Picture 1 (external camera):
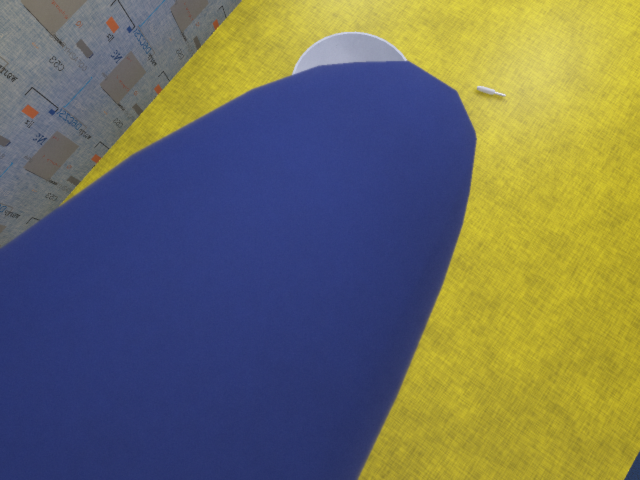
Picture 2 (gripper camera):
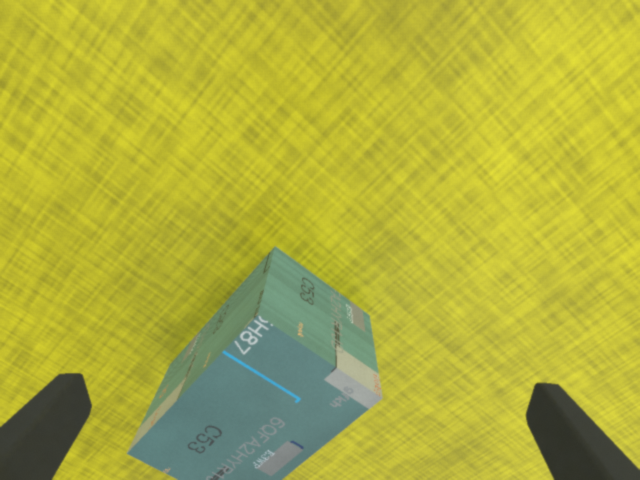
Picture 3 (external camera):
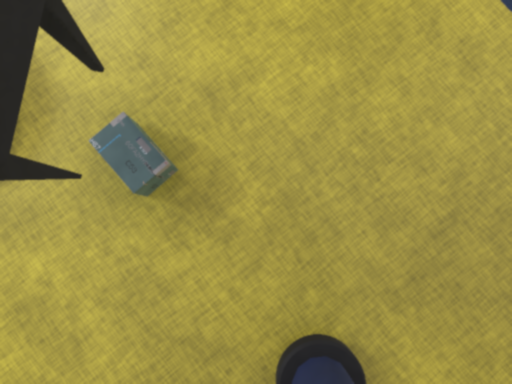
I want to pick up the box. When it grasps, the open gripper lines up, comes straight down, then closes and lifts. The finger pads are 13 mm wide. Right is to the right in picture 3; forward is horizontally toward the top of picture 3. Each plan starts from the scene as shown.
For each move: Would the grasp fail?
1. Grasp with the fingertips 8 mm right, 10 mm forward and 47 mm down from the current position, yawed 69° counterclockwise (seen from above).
Yes
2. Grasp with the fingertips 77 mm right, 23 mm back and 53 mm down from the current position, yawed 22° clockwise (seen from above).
Yes
